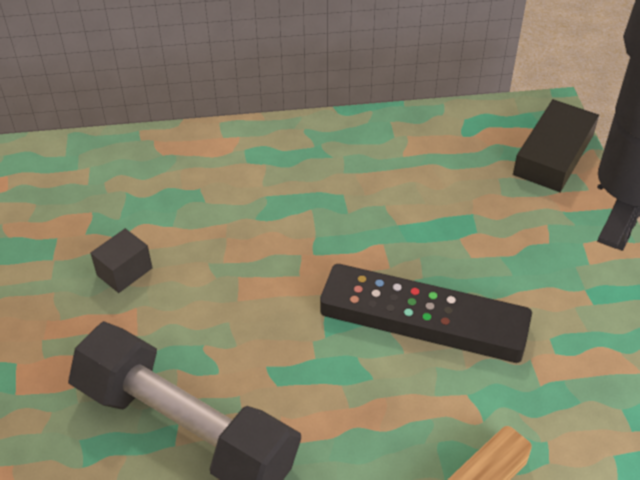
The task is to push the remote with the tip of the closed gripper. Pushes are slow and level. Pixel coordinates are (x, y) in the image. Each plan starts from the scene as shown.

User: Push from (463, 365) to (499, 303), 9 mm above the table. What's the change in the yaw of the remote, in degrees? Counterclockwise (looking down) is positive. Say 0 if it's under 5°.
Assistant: 33

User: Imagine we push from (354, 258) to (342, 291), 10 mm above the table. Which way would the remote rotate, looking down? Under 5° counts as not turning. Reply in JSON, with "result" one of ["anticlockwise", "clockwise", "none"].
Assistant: {"result": "anticlockwise"}

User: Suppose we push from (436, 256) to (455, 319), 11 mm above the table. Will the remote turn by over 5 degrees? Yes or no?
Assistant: Yes

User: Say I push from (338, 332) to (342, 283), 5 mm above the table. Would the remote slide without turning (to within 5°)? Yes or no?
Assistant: No

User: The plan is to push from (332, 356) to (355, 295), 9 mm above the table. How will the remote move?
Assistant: It slides, and turns clockwise by about 15° (seen from above).

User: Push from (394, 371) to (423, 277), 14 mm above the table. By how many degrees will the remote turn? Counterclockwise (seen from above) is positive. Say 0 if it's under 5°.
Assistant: -36

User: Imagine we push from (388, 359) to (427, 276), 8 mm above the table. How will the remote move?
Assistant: It slides, and turns clockwise by about 40° (seen from above).

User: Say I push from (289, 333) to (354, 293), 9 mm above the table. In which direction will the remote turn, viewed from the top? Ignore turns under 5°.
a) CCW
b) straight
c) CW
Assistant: c
